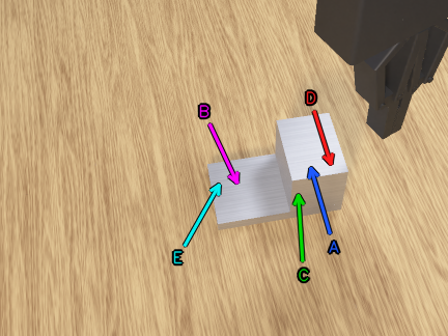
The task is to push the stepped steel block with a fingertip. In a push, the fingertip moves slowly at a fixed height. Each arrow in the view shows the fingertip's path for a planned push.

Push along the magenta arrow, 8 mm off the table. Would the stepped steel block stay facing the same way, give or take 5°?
No.
